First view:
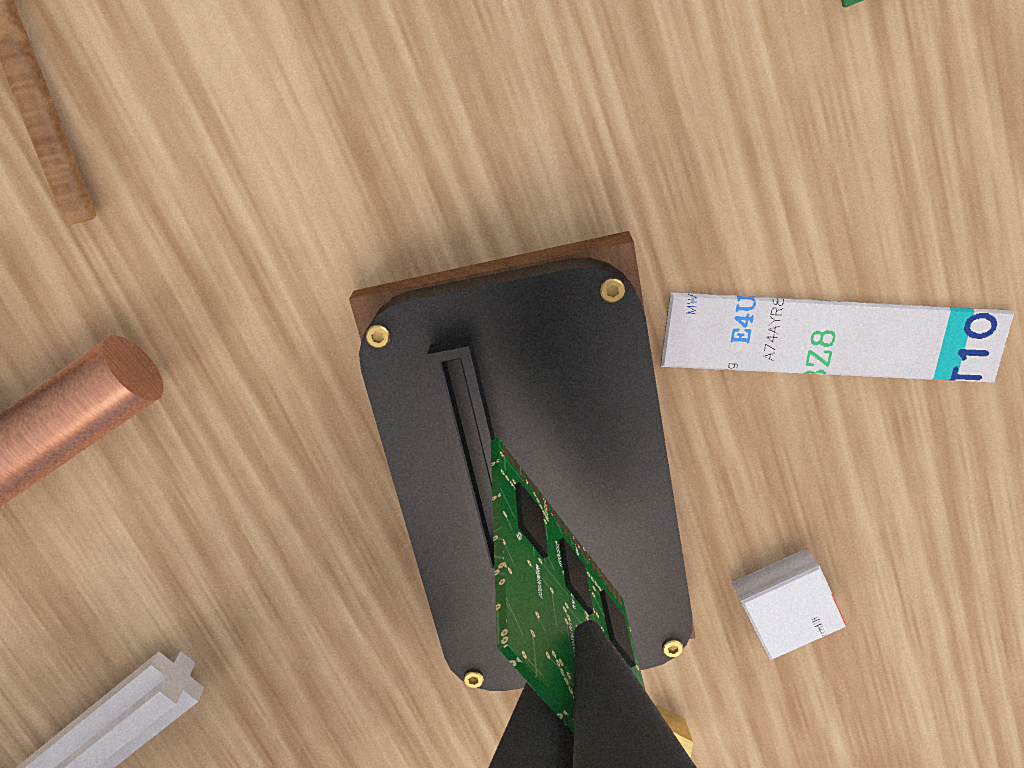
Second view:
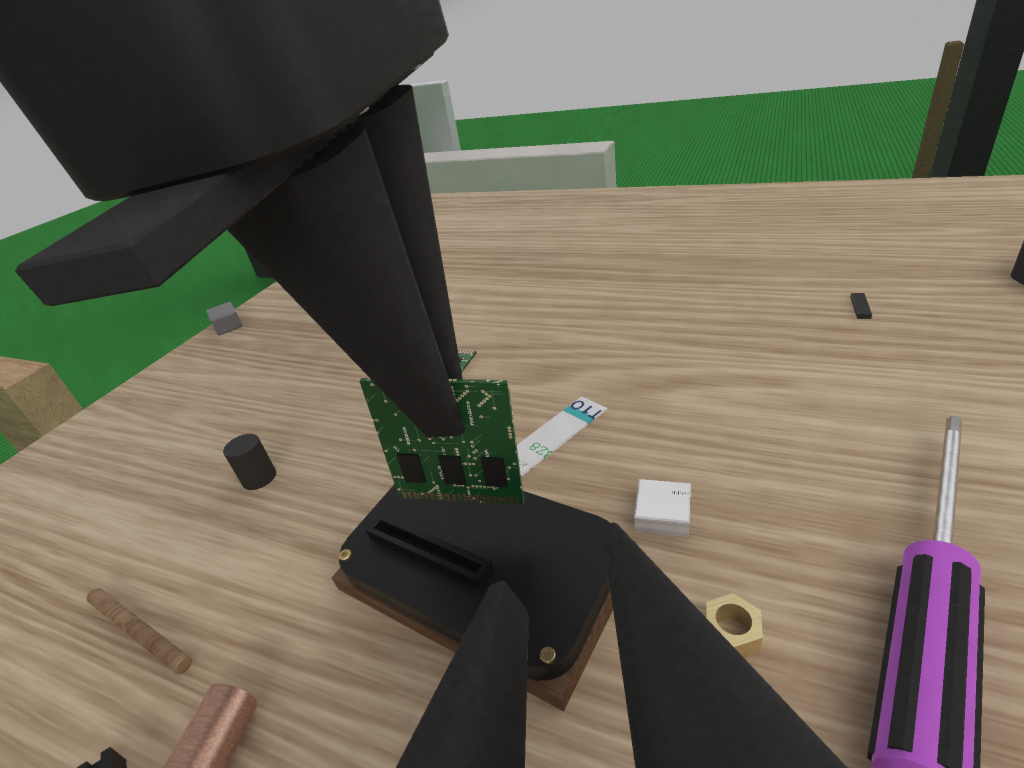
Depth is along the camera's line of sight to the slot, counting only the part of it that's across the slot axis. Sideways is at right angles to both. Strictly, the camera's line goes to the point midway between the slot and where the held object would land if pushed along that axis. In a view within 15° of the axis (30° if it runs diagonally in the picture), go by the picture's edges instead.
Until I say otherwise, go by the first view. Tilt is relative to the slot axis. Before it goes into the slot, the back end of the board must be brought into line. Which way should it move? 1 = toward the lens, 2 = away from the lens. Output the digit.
1
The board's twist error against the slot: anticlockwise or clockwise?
The twist error is anticlockwise.
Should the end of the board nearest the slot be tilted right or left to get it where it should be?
right
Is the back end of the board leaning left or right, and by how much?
Right, 3.4°
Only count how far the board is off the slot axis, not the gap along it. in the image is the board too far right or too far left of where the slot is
too far right
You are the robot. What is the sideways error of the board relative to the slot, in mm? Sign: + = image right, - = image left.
+16.4 mm
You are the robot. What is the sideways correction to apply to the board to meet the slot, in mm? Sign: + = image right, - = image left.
-16.4 mm
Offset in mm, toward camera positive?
-5.3 mm
